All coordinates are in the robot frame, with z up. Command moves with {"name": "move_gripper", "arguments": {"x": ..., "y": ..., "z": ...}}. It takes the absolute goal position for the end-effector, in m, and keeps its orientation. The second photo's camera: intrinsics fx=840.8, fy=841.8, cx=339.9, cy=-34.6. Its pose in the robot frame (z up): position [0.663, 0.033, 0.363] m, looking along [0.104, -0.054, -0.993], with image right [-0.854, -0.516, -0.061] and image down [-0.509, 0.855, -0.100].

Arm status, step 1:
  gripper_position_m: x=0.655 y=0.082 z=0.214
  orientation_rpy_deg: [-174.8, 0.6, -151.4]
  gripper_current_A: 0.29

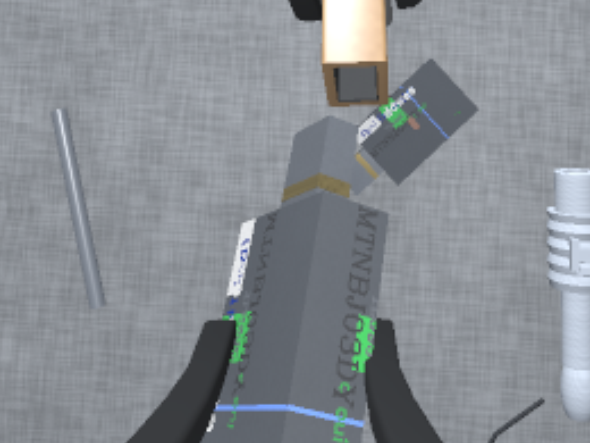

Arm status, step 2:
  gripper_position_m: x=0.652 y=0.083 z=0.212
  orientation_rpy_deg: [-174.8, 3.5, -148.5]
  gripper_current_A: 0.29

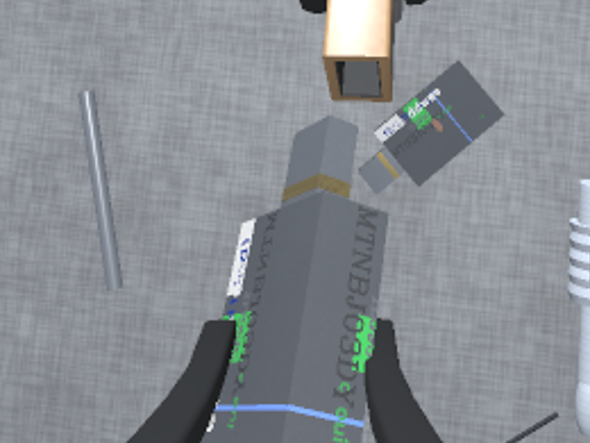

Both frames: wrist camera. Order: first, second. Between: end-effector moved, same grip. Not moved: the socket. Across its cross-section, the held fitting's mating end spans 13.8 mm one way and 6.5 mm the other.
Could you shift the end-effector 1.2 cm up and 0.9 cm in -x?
{"name": "move_gripper", "arguments": {"x": 0.643, "y": 0.083, "z": 0.224}}
